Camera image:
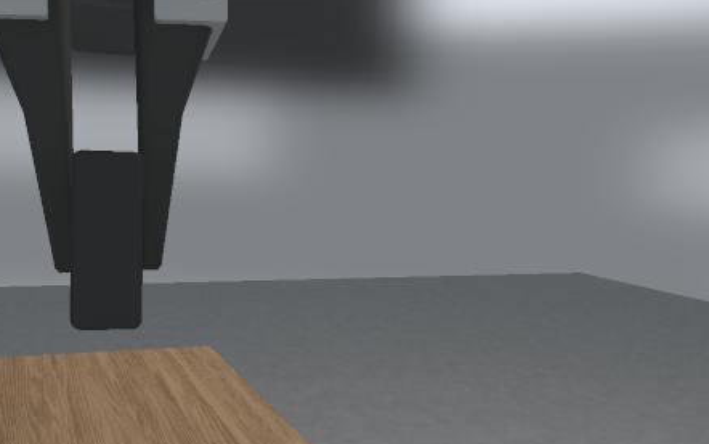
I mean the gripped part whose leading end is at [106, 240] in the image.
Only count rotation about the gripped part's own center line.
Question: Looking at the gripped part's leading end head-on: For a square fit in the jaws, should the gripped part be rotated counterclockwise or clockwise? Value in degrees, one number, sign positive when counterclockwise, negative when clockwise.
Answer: 2.0
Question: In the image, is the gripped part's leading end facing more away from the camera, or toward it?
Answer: Toward
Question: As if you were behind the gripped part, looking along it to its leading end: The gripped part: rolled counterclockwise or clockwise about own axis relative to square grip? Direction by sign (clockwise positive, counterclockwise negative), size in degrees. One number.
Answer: -2.0
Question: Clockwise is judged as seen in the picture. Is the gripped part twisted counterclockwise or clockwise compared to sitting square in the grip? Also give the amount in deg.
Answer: Clockwise, 2.0 deg
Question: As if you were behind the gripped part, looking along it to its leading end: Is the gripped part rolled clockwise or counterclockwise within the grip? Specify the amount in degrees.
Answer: Counterclockwise, 2.0 deg
